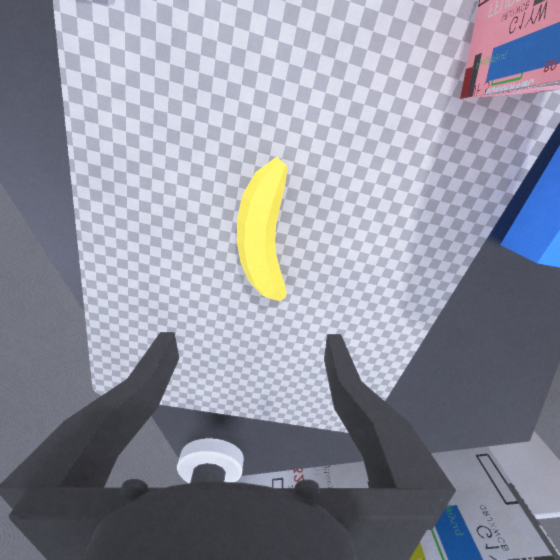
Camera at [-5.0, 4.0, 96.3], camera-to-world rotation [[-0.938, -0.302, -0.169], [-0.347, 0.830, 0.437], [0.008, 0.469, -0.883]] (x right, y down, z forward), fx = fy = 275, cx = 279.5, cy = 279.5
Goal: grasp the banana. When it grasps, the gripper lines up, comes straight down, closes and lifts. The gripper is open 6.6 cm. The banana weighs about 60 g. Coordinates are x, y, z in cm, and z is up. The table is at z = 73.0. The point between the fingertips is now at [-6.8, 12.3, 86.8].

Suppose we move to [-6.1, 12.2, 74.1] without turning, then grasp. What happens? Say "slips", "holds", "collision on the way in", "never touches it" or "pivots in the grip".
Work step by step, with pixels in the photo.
Open fingertips: [216, 240] and [294, 242]
Their height above the table: 1.1 cm
Way in: clear.
The fingers overlap it by 1.6 cm from their tips.
Width at the pads: 3.2 cm
Once gripped, the pads press on it head-on.
Weight: about 60 g
Center of mass: [261, 240], 0.5 cm horizontally from the middle of where it's gripped
The pads can hold that.
Answer: holds

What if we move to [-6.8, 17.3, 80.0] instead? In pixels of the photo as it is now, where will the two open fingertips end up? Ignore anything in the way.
[194, 333] and [283, 334]

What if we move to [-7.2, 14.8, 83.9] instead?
[191, 344] and [305, 346]

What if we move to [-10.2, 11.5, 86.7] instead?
[254, 351] and [397, 352]

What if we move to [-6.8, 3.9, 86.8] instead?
[226, 151] and [435, 156]
